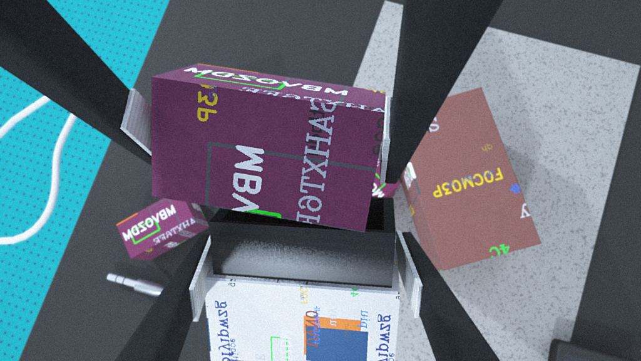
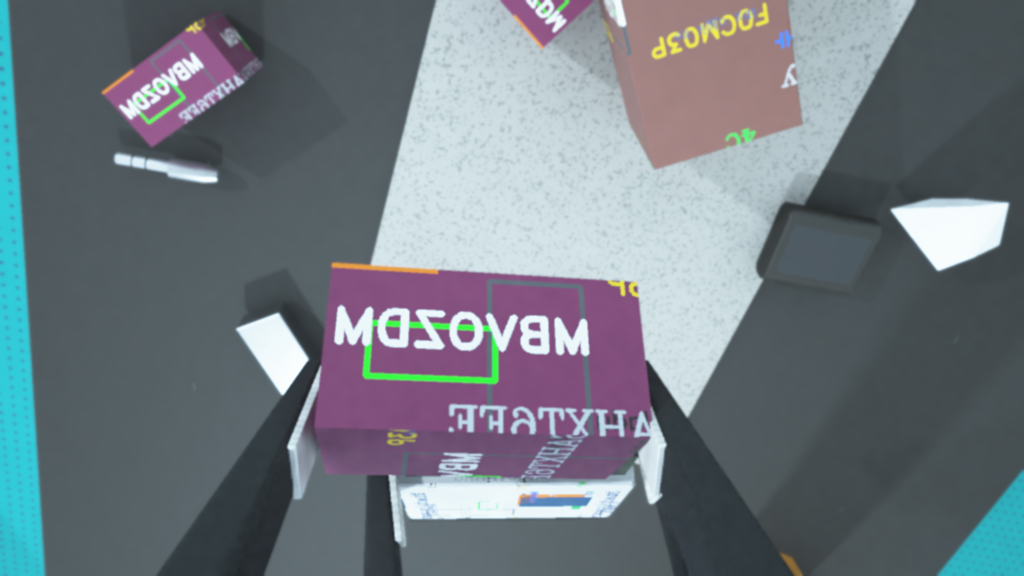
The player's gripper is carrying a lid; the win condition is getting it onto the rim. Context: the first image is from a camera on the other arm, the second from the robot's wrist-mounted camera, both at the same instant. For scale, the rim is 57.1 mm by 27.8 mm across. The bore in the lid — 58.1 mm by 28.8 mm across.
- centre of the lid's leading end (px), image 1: [269, 193]
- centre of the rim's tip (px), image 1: [307, 208]
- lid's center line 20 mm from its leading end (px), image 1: [275, 133]
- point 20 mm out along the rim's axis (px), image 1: [307, 150]
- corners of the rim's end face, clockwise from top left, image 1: [235, 189], [393, 197], [395, 233], [209, 221]
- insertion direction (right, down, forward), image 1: [-0.01, 0.94, 0.35]
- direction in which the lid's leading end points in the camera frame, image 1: [-0.13, 0.93, 0.36]
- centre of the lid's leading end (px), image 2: [470, 405]
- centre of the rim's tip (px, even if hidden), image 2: [518, 401]
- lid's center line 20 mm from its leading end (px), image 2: [480, 375]
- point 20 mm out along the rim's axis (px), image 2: [522, 371]
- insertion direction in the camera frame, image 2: [-0.04, 0.46, 0.89]
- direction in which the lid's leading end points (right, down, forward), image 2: [-0.16, 0.46, 0.87]
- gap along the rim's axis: 6.2 mm
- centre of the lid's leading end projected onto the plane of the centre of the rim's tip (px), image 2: [470, 413]
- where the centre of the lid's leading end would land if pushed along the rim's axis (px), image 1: [270, 210]

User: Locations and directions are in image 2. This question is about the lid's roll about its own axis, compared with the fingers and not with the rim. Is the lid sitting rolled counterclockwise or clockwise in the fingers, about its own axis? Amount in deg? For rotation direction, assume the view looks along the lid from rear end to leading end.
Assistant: 0.0 deg

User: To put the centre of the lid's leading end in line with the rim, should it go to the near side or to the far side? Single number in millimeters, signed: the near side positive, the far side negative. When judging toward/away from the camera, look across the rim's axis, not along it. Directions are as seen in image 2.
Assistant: -3.9

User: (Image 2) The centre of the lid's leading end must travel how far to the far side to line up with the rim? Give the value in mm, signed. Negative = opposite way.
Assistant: 3.9

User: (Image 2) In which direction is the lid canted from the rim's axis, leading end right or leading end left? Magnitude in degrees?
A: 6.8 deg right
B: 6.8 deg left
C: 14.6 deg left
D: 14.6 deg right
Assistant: B

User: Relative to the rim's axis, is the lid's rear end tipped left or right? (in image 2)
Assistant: right

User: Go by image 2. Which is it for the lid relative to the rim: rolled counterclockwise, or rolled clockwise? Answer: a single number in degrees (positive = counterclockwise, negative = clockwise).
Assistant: 0.0

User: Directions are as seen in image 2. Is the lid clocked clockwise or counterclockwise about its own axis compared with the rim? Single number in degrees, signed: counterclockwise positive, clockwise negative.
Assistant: 0.0

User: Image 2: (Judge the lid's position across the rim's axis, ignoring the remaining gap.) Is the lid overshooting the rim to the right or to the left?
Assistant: left

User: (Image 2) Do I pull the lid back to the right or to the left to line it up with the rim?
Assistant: right
